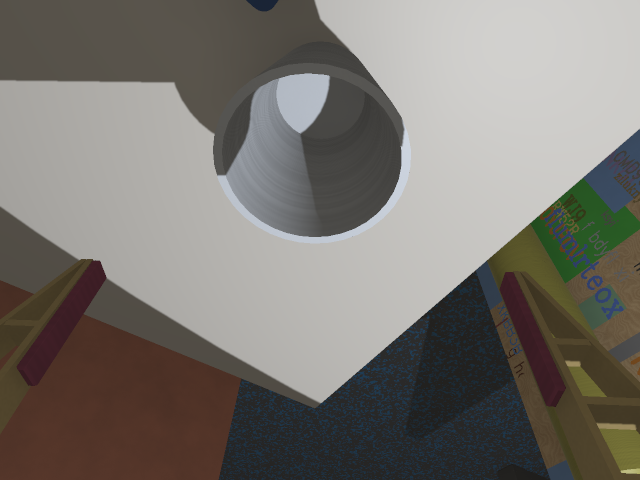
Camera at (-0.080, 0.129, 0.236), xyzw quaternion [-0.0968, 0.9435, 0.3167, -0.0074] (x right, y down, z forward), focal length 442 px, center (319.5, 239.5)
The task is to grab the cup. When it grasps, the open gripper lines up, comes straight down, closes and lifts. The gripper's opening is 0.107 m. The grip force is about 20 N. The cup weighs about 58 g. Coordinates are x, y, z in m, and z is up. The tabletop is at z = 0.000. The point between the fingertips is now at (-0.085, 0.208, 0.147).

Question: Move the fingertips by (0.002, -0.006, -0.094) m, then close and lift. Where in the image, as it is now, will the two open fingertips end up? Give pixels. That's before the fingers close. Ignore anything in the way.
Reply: (193, 117) and (441, 121)

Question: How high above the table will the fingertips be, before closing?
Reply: 0.053 m

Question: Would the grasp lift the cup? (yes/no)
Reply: yes

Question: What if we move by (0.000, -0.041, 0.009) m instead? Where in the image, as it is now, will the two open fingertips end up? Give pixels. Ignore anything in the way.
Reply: (63, 148) and (607, 158)
